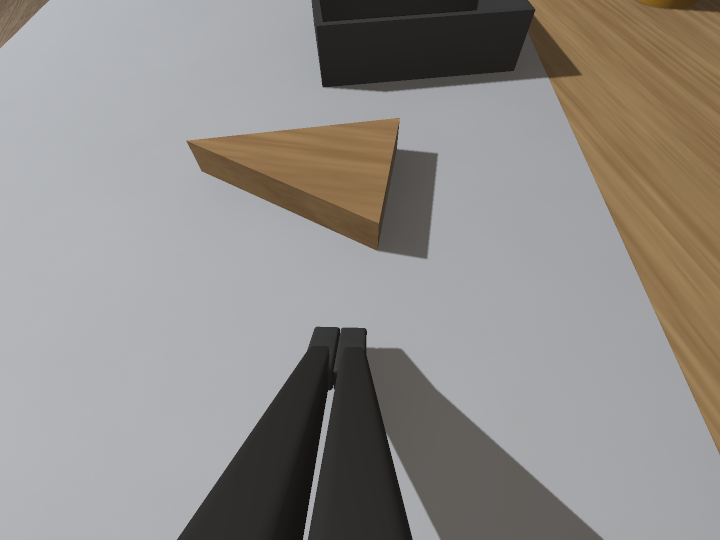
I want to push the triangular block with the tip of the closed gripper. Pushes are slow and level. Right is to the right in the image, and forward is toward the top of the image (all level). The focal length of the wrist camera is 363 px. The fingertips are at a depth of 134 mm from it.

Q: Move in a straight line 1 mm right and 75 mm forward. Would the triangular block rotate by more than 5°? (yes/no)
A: yes

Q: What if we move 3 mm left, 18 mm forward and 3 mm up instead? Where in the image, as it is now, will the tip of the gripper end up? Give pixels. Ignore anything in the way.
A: (335, 290)

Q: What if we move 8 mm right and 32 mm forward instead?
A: (361, 263)

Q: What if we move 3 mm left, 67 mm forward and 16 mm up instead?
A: (335, 174)
